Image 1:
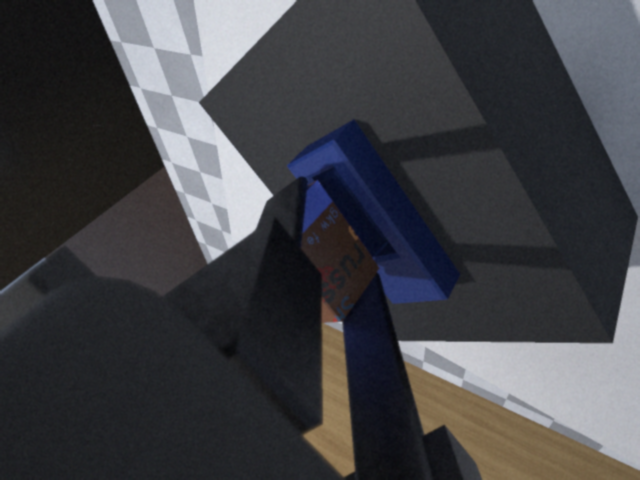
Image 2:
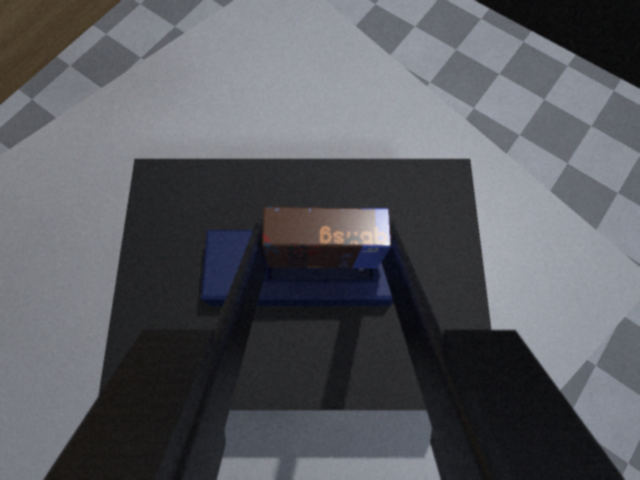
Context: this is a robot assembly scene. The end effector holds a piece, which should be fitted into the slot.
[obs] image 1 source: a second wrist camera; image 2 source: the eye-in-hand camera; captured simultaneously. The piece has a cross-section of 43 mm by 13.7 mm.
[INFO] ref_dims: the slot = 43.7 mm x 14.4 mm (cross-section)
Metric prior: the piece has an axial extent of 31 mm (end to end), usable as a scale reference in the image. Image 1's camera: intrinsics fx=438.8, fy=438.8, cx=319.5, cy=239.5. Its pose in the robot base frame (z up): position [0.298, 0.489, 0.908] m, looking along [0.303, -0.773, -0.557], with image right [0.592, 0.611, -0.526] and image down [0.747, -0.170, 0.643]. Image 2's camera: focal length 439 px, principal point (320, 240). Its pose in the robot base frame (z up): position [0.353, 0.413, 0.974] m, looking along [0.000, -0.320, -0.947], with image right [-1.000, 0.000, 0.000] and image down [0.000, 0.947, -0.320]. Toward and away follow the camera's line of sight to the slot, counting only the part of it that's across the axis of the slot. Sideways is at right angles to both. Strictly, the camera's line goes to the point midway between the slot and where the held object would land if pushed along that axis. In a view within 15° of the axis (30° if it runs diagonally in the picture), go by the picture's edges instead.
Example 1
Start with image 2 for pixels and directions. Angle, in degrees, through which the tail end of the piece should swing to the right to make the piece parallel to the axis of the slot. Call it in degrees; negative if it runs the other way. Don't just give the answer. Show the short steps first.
Leading end at (322, 251)
30 mm back along its center line: (326, 226)
If it were straight, that would be at (323, 225)
The difference has a component of 3.5 px to the right
At about 2.96 px/mm, that's 3.5 / 2.96 = 1.2 mm
Its tail end leans asin(1.2 / 30) = 2° that way, so its leading end points to the left
So: -2

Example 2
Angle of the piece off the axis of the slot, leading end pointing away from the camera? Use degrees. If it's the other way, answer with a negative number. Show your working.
If it were straight, the piece would be seen about 17° from end-on
It's seen about 16° from end-on
Its tail end leans 17 - 16 = 1° nearer to the camera, so its leading end points further from the camera
So: 1

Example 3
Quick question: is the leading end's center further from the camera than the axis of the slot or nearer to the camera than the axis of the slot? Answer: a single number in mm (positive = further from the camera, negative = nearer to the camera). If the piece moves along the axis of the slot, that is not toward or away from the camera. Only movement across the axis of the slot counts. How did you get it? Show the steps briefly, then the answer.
Image 2: leading end at (322, 251), slot at (320, 261)
Image 1: leading end at (338, 228), slot at (352, 218)
Let g be the gap along the axis, d the offset away from image 2's camera, and s the offset to the right in image 2
s ≈ 0.9 mm
In image 2 it looks 3.9 mm out along the axis: 0.27 g + 0.96 d - 0.01 s = 3.9
In image 1 it looks 6.5 mm out along the axis: 0.78 g + 0.57 d - 0.26 s = 6.5
Solving: g = 7.1 mm, d = 2.1 mm
So: 2.1
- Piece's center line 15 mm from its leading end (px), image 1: (318, 252)
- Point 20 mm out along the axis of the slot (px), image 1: (326, 250)
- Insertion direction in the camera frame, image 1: [0.53, -0.64, 0.56]
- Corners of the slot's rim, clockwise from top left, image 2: (268, 244), (372, 244), (373, 278), (267, 278)
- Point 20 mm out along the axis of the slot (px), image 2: (320, 246)
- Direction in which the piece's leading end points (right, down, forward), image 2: [-0.04, 0.30, 0.95]
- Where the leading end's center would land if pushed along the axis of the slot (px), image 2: (322, 256)
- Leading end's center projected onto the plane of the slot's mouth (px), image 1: (347, 217)

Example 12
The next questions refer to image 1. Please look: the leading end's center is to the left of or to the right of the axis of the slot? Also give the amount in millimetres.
Left, 1.6 mm
